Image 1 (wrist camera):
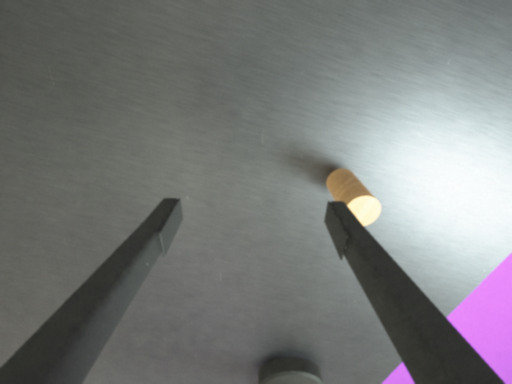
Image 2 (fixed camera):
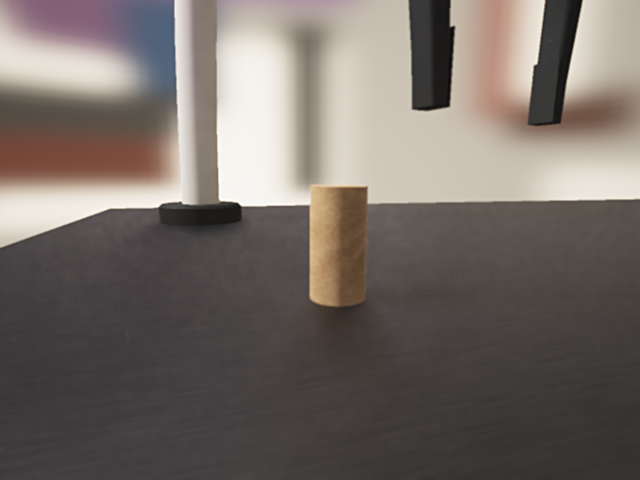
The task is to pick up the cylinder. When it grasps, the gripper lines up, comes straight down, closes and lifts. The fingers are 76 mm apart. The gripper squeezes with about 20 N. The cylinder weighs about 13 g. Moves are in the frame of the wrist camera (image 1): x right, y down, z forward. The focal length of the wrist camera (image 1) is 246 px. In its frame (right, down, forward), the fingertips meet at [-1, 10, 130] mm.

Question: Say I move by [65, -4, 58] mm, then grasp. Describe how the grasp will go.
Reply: It's held firmly, and lifts cleanly.

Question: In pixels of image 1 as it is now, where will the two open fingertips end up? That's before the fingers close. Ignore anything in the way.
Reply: [289, 197] and [388, 199]
